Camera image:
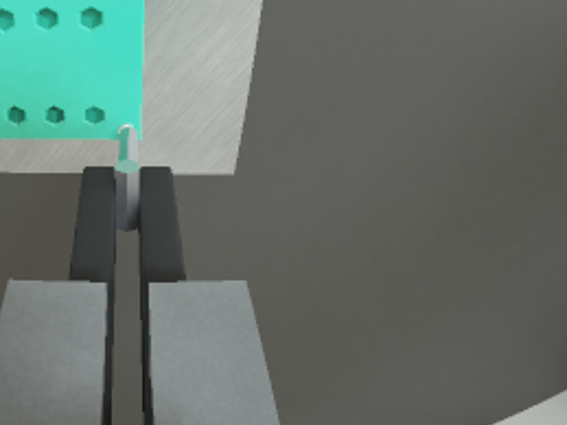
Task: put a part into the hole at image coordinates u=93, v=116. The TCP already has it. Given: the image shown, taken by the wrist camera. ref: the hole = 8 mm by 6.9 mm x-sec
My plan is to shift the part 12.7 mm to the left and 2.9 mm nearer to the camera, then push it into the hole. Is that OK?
No. Swing the part's back end 8 degrees further from the camera, pivoting on its tip. Then make that move, and slide it straight in.
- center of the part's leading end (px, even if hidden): (128, 134)
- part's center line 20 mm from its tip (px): (128, 164)
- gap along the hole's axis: 5.7 mm
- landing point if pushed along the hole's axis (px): (128, 124)
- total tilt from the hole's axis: 8 degrees
